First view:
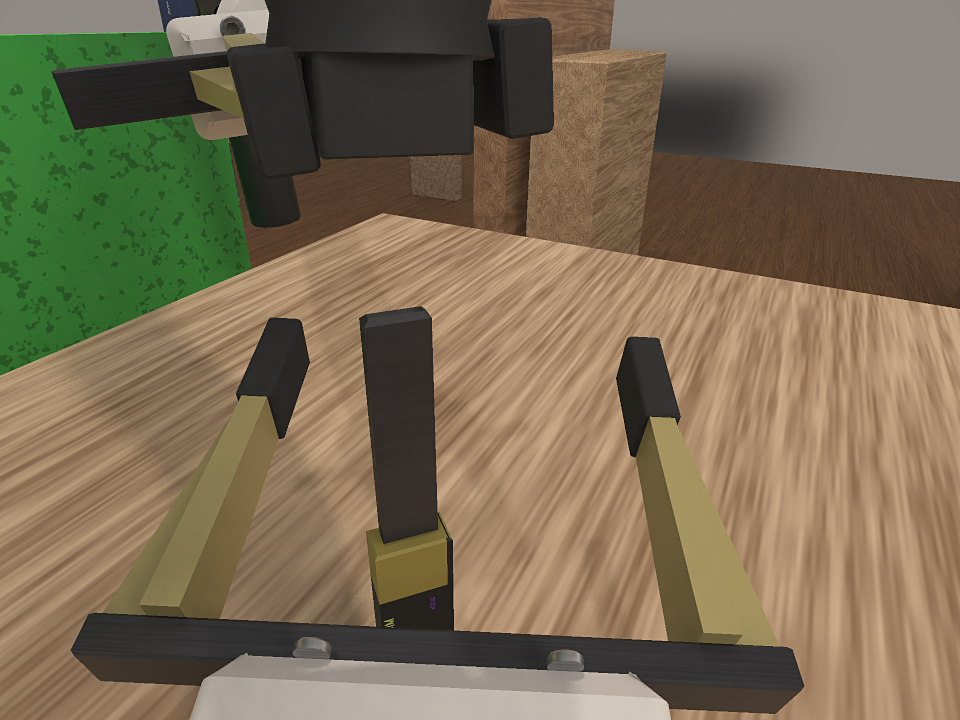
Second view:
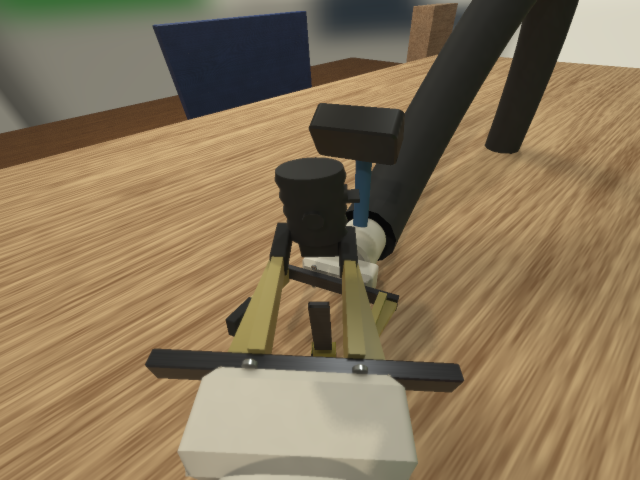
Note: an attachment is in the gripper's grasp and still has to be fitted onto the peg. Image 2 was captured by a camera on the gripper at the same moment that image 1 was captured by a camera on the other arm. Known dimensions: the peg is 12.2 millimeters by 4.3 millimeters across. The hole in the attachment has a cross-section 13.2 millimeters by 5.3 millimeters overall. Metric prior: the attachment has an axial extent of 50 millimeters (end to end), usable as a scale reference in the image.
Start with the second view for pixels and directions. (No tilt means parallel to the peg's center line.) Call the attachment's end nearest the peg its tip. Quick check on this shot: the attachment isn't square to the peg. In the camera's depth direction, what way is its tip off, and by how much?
Away from the camera, 7°
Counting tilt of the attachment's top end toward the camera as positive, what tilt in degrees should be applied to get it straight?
-7°
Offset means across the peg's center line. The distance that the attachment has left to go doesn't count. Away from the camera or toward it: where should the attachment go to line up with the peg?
Toward it
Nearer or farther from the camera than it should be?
farther
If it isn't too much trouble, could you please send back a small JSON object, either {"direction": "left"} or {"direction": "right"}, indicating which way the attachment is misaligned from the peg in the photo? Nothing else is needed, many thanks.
{"direction": "right"}
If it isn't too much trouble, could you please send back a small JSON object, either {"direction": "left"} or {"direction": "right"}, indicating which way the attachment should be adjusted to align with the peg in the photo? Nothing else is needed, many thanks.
{"direction": "left"}
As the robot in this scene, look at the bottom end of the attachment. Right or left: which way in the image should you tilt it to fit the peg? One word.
left
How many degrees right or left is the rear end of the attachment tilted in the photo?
2° left.
